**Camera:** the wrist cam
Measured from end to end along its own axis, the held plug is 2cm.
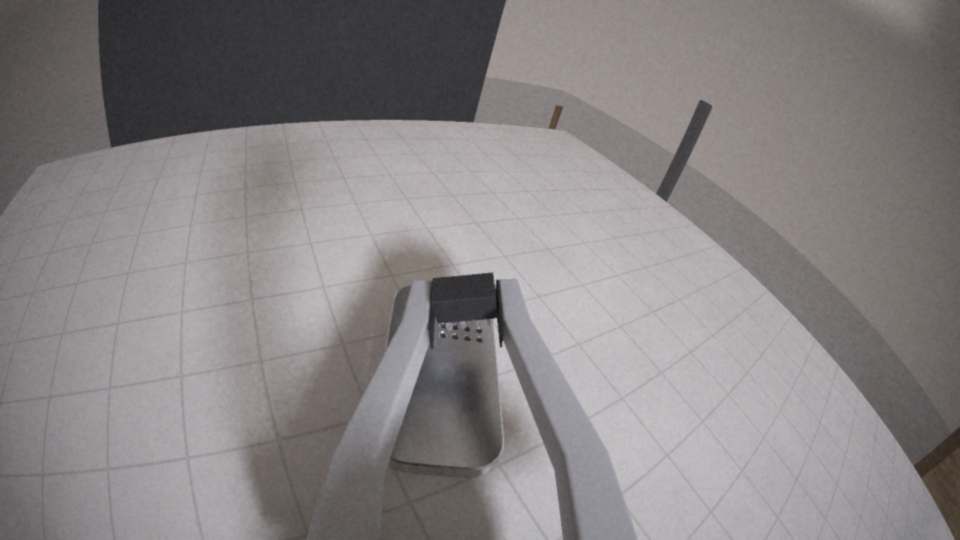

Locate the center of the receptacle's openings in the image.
(461, 332)
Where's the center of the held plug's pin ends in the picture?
(470, 321)
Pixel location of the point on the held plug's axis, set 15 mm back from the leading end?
(464, 296)
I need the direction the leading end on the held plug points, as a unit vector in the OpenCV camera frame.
[0.12, 0.68, 0.72]
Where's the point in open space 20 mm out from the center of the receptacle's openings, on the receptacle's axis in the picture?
(472, 298)
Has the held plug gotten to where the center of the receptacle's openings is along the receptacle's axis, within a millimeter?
No
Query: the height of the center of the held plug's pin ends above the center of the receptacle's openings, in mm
13.5
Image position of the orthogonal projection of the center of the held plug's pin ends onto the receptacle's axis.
(468, 310)
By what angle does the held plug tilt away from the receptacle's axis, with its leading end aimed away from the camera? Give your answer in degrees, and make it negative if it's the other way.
13
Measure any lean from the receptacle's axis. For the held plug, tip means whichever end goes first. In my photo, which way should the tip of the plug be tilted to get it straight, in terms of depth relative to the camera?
Toward the camera
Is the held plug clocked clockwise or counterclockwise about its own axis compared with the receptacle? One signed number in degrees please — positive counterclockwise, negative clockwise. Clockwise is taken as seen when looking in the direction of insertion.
0
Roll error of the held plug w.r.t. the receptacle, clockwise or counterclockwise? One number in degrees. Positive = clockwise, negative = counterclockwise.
0
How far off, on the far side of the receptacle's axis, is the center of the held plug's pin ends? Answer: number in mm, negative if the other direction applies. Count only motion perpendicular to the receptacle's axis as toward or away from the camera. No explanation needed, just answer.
-5.4
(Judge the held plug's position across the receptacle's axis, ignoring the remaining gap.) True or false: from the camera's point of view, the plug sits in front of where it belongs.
True
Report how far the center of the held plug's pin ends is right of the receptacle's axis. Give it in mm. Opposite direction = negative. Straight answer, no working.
1.8
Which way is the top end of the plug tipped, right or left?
It's tipped left.
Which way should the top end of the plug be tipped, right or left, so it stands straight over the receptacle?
It should be tipped right.
